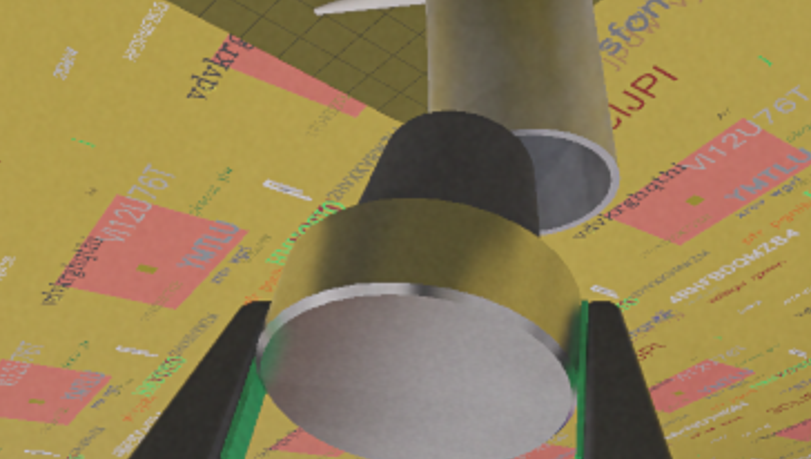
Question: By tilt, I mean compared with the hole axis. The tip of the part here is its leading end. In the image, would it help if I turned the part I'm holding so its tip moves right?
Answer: No
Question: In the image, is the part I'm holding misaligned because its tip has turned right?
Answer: Yes
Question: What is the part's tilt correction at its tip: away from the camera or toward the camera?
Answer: The tip needs 13° toward the camera.
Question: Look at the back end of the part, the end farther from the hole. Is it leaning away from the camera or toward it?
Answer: Toward it
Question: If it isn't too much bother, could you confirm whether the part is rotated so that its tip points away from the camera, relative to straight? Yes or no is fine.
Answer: Yes
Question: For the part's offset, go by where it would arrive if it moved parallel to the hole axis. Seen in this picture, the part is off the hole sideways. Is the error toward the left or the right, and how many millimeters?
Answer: Toward the left, 12 mm
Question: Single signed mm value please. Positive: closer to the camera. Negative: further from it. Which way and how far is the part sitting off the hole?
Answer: 12
